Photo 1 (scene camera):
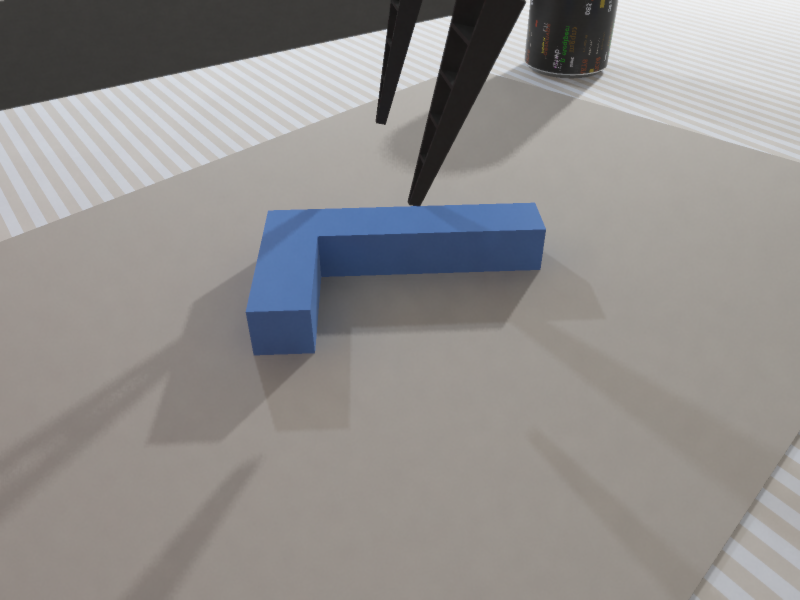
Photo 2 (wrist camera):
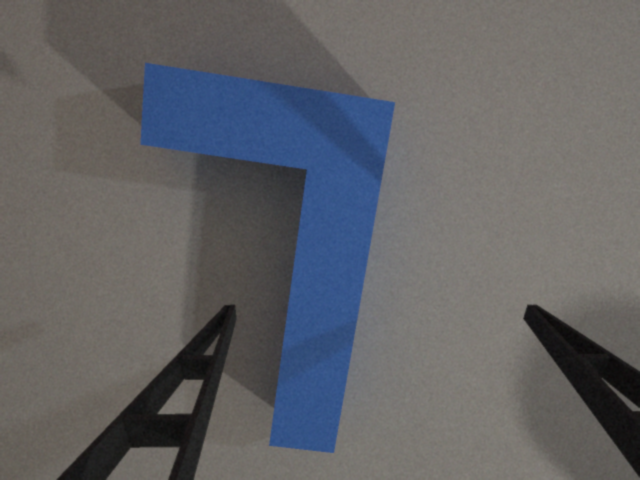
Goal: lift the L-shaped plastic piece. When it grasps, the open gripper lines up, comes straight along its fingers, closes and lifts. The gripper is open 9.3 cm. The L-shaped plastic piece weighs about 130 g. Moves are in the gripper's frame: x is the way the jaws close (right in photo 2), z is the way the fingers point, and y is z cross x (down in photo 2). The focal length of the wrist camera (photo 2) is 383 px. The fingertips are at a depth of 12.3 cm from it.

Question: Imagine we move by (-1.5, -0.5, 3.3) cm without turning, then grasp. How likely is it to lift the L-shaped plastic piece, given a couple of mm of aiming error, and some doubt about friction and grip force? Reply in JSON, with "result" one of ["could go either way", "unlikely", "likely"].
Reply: {"result": "likely"}

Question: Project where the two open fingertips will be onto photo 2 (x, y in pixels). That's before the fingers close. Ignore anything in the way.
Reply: (211, 250) and (448, 251)

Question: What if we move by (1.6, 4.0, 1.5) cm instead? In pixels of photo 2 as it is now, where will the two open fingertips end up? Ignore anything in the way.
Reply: (291, 371) and (521, 370)

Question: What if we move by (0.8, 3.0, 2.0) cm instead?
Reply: (270, 342) and (500, 341)

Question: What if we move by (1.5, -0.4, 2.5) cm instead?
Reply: (286, 263) and (533, 263)

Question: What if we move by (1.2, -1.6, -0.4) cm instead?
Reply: (268, 274) and (583, 274)
